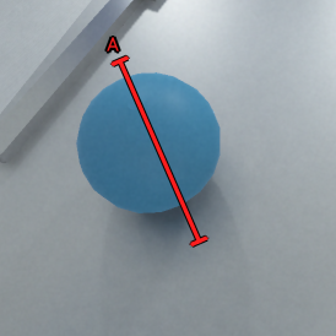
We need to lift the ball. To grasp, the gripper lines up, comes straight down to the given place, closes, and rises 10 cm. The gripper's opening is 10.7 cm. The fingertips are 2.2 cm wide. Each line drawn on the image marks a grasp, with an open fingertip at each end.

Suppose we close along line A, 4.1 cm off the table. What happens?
It's held firmly, and lifts cleanly.
